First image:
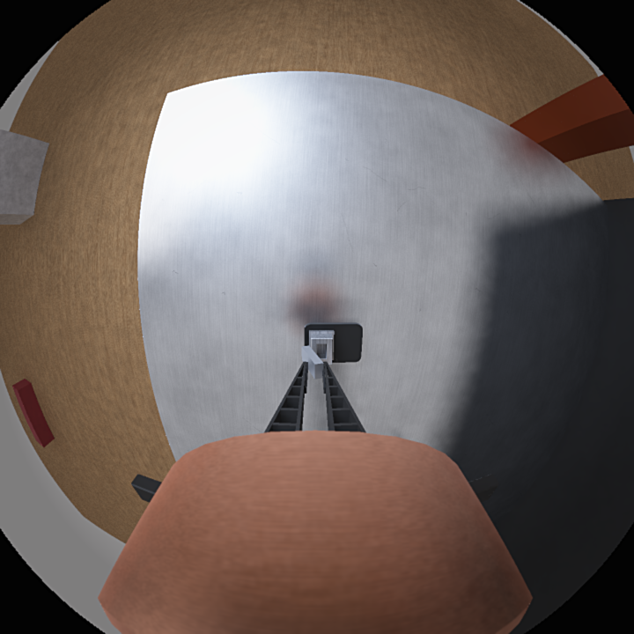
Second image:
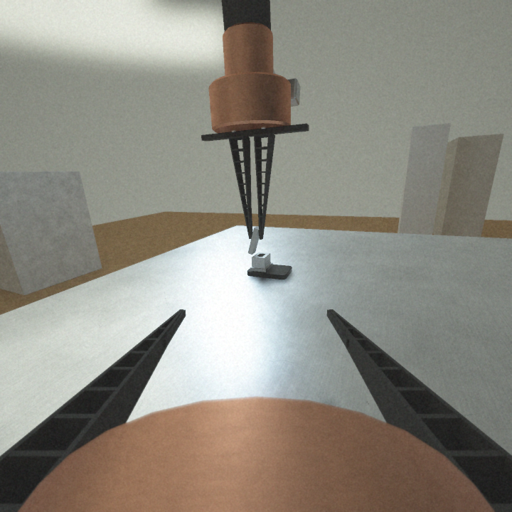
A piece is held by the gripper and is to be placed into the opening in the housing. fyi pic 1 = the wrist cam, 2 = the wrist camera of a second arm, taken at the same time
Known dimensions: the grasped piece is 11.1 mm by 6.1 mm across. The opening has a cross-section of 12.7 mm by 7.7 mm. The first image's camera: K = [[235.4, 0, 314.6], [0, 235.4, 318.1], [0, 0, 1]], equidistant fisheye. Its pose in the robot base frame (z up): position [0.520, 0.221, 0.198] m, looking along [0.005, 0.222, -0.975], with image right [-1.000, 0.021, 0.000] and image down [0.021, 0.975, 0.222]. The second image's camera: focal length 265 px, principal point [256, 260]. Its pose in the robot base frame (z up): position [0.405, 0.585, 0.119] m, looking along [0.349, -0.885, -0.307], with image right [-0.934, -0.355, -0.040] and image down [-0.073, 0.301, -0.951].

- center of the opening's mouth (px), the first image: [321, 351]
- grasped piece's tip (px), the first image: [305, 352]
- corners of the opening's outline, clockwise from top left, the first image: [316, 344], [326, 344], [326, 358], [316, 358]
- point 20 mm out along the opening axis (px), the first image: [322, 361]
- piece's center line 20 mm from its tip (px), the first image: [312, 362]
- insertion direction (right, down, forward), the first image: [0.00, -0.22, 0.98]
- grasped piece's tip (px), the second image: [251, 252]
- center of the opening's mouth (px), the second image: [261, 255]
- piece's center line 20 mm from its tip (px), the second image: [255, 238]
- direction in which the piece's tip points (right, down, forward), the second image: [-0.23, 0.88, 0.42]
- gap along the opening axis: 2 mm
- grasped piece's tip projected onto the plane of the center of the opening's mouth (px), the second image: [251, 254]
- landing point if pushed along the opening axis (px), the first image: [305, 351]

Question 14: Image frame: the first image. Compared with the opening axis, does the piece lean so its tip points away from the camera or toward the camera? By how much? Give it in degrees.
1° toward

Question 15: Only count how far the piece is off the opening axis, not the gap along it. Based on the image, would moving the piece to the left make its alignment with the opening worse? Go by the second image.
Yes

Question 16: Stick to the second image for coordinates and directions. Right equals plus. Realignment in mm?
12 mm

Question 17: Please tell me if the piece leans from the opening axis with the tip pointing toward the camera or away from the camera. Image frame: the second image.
away
